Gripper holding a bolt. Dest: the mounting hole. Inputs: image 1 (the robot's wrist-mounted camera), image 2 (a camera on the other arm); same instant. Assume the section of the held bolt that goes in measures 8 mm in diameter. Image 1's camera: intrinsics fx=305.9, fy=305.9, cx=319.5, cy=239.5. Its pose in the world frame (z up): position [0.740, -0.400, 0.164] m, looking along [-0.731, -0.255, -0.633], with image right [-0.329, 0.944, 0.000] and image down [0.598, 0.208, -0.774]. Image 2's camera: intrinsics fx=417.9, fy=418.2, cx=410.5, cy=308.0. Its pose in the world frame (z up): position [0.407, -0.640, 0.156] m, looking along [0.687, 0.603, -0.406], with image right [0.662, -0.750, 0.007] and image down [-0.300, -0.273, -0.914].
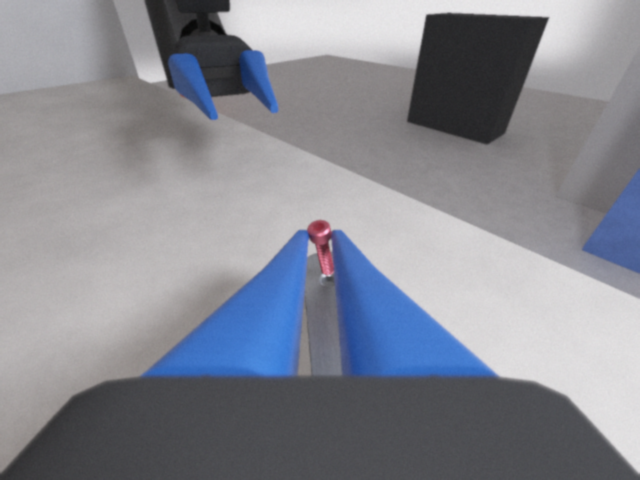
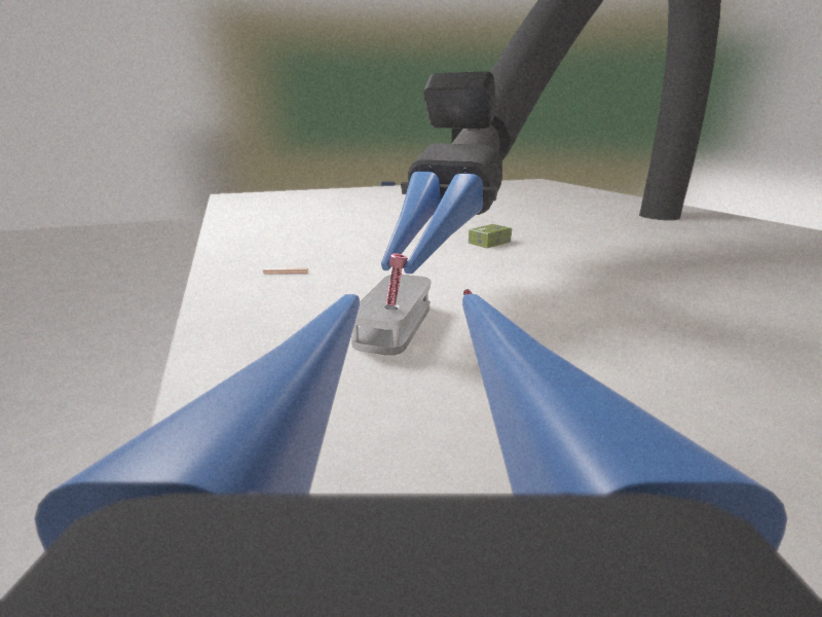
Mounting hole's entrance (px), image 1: (328, 279)
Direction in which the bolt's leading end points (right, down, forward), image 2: [-0.19, 0.92, 0.35]
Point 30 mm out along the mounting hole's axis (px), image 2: (391, 269)
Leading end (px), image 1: (327, 270)
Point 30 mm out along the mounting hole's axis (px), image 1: (329, 241)
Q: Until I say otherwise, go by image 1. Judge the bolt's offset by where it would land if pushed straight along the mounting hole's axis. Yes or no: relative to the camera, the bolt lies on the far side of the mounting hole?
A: Yes
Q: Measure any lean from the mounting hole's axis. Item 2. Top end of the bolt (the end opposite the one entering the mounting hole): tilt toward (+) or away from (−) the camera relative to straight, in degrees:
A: 7°
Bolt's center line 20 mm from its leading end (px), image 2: (395, 278)
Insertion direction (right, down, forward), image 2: [-0.01, 0.91, 0.41]
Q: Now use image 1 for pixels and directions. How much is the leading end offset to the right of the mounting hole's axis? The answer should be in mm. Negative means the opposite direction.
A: -0.8
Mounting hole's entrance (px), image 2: (392, 306)
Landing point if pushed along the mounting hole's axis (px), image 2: (390, 308)
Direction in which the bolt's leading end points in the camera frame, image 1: [0.15, 0.69, 0.71]
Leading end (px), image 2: (390, 303)
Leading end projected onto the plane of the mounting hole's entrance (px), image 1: (327, 275)
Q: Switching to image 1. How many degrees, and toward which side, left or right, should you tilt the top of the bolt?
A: 8 degrees, right
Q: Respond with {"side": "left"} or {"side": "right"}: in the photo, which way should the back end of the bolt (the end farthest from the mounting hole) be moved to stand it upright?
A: {"side": "right"}
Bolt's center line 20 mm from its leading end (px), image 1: (323, 248)
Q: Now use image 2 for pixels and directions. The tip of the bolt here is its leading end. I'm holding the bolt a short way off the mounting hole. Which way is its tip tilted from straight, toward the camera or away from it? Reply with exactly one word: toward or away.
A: toward
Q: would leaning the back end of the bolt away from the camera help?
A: no
